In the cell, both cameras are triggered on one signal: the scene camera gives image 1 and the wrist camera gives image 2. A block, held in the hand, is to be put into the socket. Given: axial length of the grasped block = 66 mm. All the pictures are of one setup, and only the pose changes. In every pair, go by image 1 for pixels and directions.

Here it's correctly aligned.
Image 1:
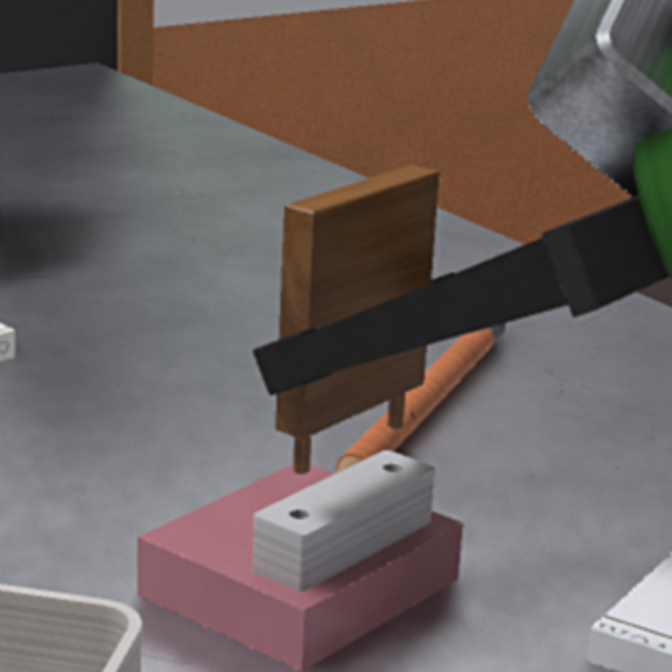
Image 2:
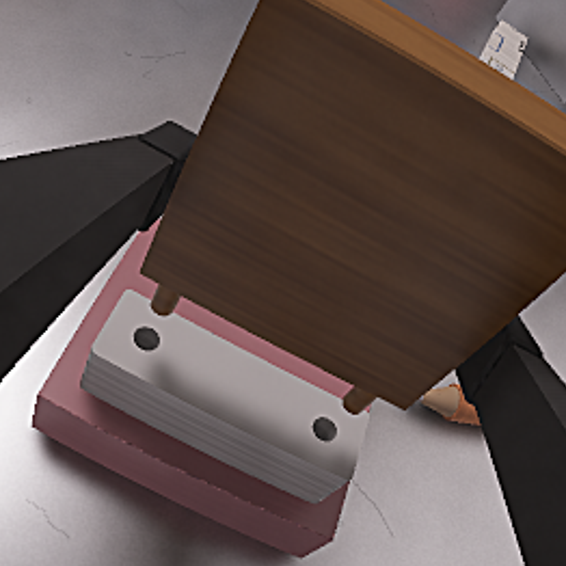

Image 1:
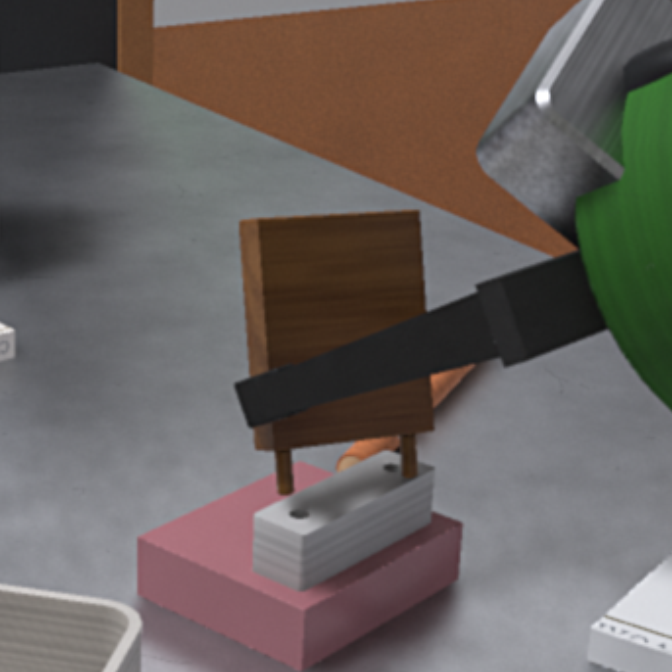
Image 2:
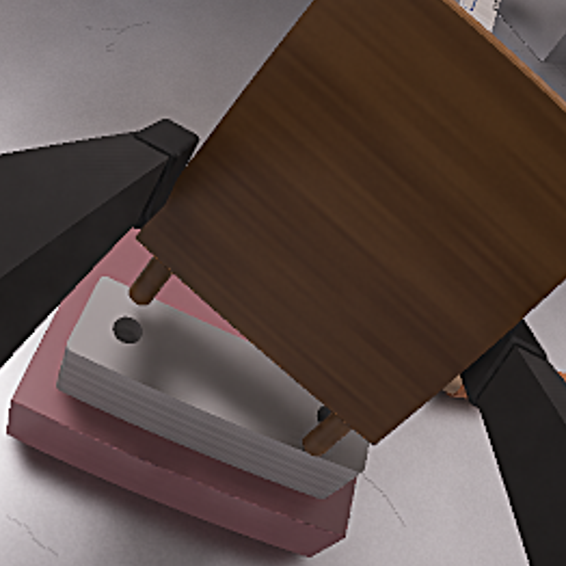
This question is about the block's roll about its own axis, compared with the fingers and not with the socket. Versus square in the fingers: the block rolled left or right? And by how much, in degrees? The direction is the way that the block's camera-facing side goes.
10.6° left

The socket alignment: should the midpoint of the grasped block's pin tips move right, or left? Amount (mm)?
0.5 mm left

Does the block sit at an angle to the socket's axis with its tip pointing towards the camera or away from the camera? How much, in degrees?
18.7° towards
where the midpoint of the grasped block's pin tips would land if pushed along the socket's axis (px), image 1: (348, 494)
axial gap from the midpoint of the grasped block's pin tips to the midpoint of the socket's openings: 2.4 mm

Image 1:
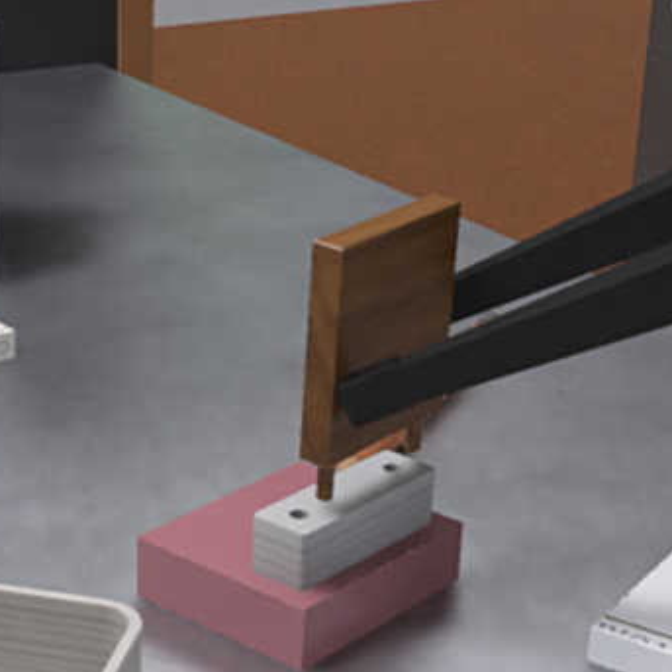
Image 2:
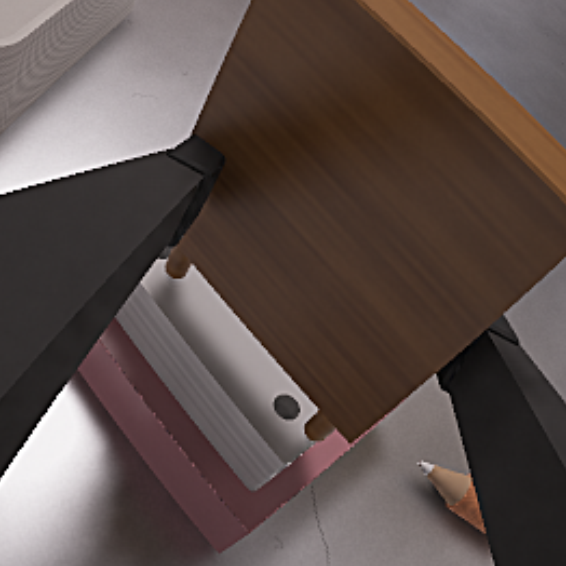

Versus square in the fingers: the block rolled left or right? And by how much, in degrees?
26.7° left

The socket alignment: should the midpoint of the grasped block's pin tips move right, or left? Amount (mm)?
5.2 mm left

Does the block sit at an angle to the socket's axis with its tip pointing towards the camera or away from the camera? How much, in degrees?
1.8° away
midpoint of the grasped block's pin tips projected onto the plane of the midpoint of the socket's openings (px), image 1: (368, 484)
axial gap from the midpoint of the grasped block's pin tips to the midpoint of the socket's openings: 2.9 mm
